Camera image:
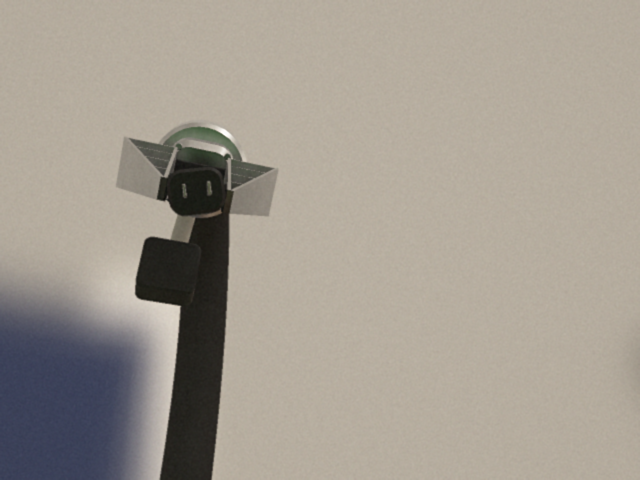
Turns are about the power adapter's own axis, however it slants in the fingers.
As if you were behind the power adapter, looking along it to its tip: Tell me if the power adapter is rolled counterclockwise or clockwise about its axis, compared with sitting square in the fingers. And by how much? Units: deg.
clockwise, 18°

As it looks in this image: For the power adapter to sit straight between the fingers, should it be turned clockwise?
yes
